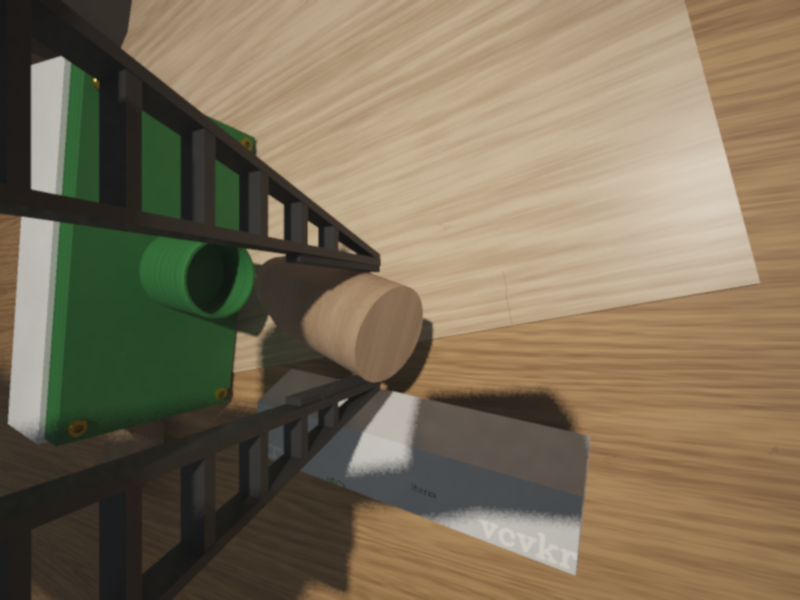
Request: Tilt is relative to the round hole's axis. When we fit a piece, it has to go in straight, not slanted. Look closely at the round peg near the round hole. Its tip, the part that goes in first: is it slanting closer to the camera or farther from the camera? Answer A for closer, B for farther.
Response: B

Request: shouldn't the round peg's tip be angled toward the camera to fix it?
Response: yes

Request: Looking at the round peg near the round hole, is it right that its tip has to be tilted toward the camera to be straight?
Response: Yes

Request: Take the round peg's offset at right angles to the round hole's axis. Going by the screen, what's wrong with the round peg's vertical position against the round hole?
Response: It's high

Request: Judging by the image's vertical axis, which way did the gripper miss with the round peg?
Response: Up

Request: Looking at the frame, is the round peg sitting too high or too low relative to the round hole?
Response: Too high

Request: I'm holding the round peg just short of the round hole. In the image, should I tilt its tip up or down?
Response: Down

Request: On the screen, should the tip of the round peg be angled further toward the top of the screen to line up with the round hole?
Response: No

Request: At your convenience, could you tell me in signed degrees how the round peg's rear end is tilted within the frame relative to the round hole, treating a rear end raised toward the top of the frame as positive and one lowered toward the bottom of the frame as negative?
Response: -10°
